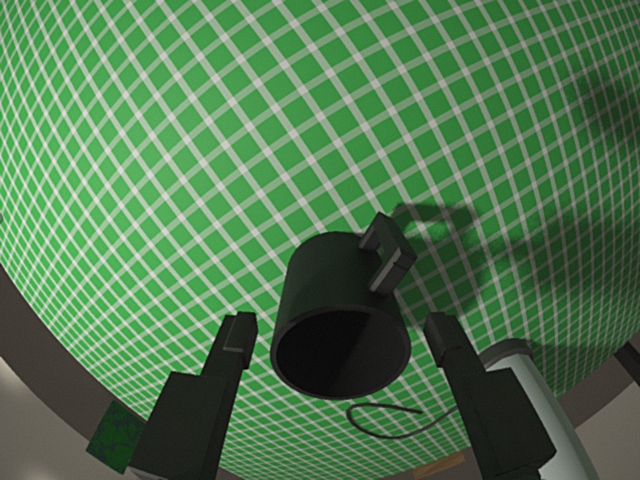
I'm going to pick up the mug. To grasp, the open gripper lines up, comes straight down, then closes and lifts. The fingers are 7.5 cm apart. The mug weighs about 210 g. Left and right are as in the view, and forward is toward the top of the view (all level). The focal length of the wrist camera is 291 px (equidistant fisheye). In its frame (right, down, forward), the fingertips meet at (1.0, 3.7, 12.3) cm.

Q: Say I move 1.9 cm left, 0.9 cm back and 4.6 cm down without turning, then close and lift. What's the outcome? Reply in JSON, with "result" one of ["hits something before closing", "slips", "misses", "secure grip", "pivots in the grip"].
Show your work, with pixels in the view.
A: Open fingertips: (242, 282) and (368, 285)
Their height above the table: 5.4 cm
Way in: a finger hits the mug at (388, 314).
Answer: {"result": "hits something before closing"}

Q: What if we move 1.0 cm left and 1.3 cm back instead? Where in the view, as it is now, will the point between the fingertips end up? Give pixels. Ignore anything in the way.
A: (320, 345)

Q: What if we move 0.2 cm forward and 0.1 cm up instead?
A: (343, 323)

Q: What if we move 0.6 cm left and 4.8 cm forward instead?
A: (330, 220)

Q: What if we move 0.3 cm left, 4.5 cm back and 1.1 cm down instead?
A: (331, 372)
